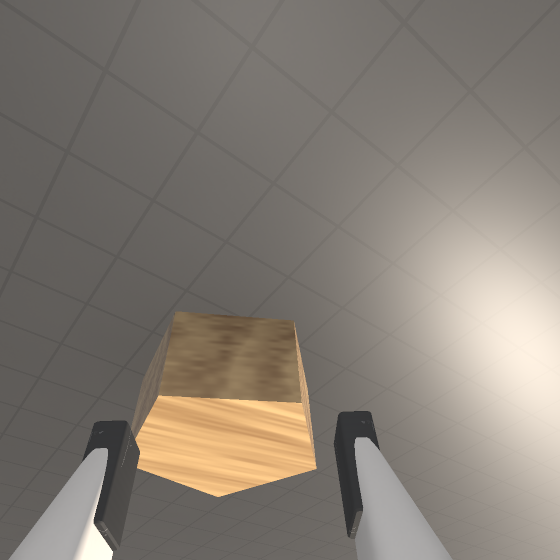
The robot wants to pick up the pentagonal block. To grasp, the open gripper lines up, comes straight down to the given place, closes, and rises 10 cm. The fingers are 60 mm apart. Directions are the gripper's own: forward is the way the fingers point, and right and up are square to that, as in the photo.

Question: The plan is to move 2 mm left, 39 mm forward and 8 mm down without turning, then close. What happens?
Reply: A finger hits the pentagonal block on the way in.
